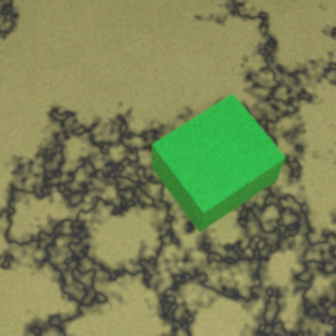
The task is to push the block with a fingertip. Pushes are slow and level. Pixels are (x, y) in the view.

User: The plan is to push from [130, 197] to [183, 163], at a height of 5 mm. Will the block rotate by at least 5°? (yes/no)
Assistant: yes
